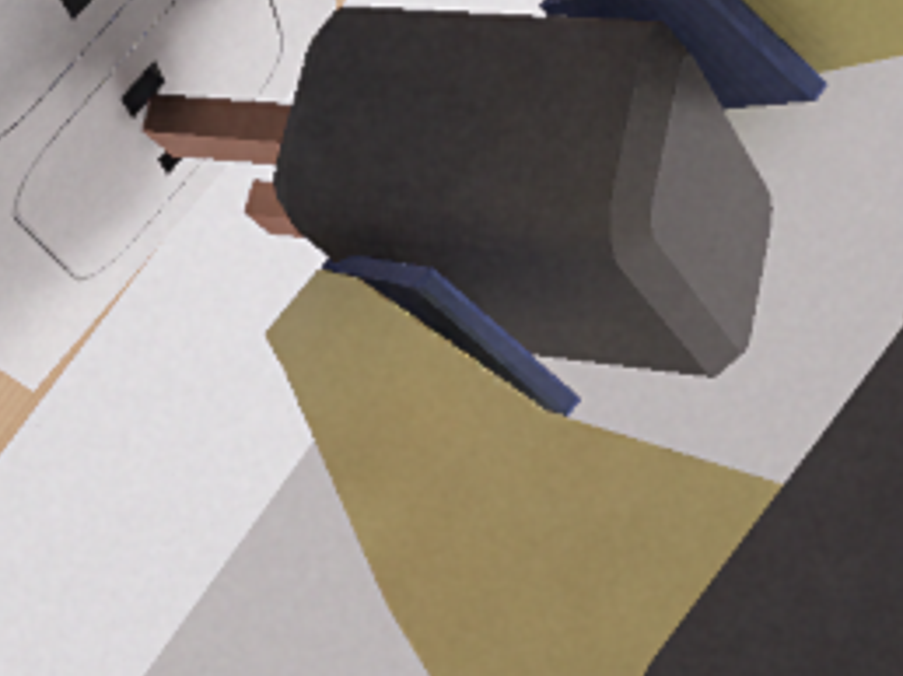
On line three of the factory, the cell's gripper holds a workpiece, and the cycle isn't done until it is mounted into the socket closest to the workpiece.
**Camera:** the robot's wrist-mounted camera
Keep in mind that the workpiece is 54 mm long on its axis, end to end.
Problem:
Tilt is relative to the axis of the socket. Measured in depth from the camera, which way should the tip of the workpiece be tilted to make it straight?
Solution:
Toward the camera
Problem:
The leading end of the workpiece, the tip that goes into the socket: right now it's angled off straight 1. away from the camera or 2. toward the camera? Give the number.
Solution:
1
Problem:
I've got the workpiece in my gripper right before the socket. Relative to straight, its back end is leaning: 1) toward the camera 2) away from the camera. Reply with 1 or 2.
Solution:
1
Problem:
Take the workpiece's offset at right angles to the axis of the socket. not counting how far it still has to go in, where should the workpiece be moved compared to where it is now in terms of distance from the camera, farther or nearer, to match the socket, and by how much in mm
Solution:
nearer, 4.4 mm
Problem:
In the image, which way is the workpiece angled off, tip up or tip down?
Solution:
Tip down
